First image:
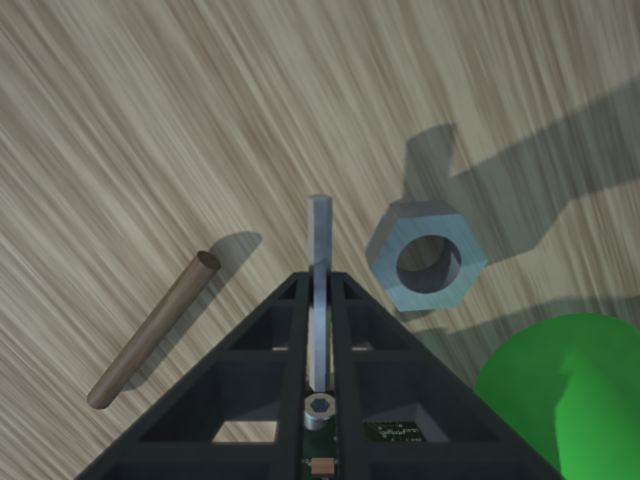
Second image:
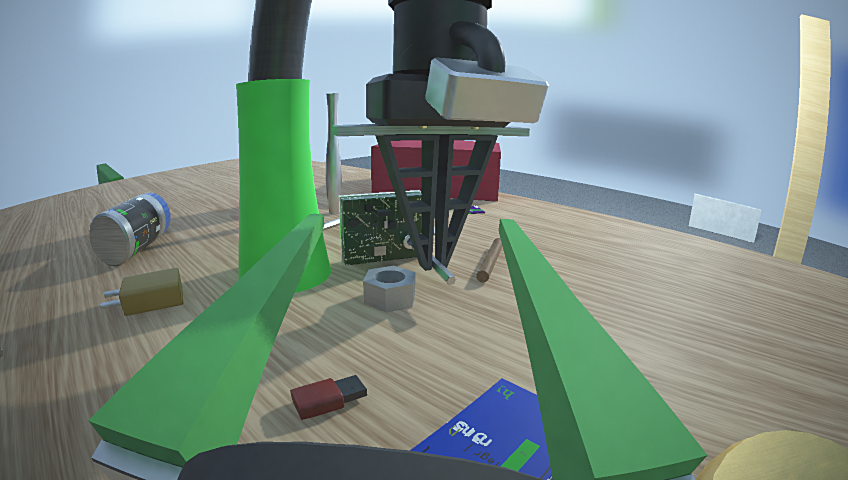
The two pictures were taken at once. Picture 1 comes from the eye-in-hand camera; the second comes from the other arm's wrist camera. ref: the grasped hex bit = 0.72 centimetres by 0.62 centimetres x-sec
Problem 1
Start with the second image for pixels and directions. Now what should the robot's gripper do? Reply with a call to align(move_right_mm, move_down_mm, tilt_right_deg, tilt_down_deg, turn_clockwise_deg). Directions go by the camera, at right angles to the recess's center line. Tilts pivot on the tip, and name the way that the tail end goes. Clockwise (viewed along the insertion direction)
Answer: align(-0.1, 0.0, 0, 0, 0)
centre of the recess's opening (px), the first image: x=320, y=405
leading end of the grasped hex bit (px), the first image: x=319, y=386
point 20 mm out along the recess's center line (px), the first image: x=320, y=359
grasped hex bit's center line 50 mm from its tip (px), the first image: x=320, y=254
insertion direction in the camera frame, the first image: [0.00, 0.94, 0.35]
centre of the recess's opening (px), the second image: x=411, y=241
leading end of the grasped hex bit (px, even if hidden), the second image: x=414, y=245
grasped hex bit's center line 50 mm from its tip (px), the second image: x=440, y=269
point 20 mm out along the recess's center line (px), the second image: x=419, y=250
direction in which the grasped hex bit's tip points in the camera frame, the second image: [-0.36, -0.32, 0.88]
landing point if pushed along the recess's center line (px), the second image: x=411, y=241
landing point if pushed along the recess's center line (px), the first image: x=319, y=405
